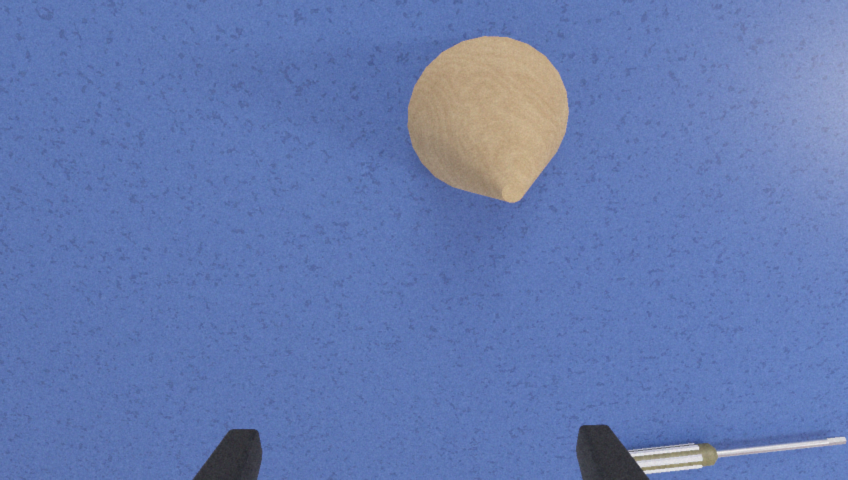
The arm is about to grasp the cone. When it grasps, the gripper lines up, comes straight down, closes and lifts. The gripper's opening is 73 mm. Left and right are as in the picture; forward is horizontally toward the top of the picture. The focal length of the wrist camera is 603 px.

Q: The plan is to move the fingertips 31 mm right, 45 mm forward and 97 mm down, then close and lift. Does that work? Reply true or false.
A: false
